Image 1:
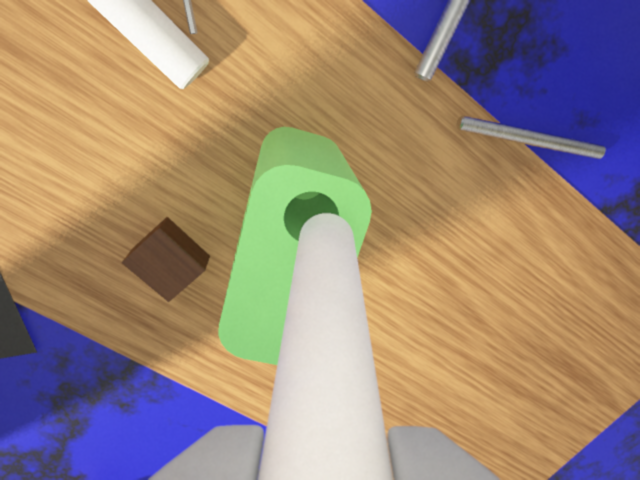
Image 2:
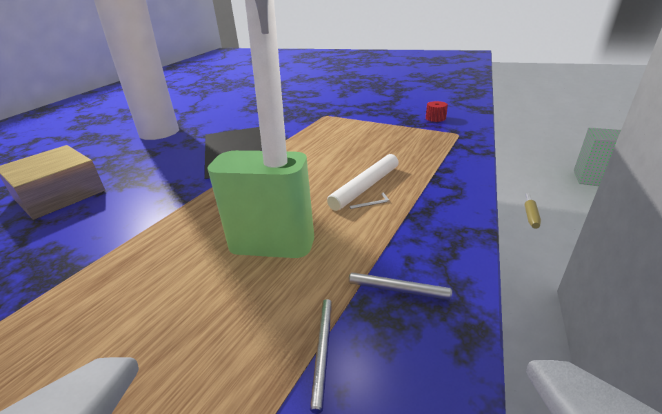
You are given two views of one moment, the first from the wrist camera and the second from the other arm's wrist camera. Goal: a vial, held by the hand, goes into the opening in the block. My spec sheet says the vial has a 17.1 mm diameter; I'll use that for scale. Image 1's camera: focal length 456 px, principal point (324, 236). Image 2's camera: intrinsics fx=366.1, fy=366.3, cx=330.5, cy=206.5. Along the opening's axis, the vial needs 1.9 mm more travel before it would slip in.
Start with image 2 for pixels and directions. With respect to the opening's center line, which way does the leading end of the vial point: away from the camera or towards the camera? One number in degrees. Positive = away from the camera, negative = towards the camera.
-5
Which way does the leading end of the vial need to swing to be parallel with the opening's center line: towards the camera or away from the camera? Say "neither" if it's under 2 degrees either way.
away
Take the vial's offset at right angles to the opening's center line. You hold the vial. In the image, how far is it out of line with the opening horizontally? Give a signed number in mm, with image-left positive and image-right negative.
+6.3 mm
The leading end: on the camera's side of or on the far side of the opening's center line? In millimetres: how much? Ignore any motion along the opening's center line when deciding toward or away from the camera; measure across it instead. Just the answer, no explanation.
4.3 mm to the camera's side
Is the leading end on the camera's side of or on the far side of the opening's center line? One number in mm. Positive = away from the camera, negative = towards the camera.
-4.3
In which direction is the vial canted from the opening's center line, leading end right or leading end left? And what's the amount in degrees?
3 degrees left
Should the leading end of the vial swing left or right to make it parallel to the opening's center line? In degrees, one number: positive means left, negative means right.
-3
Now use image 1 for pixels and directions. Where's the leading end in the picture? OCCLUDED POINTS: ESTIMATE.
(326, 238)
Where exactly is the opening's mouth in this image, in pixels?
(311, 218)
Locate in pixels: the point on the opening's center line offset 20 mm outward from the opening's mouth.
(316, 242)
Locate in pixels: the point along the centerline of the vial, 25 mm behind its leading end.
(326, 270)
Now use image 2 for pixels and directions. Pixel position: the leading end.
(275, 163)
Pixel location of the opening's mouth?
(284, 162)
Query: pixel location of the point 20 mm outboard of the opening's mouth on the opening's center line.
(280, 137)
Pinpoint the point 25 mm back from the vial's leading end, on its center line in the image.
(272, 130)
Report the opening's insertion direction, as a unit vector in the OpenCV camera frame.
[0.05, 0.84, 0.54]
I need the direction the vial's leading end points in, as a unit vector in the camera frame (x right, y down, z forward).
[0.02, 0.89, 0.46]
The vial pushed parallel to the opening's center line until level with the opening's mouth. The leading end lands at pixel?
(276, 166)
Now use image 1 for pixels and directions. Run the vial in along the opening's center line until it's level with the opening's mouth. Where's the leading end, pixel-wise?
(326, 236)
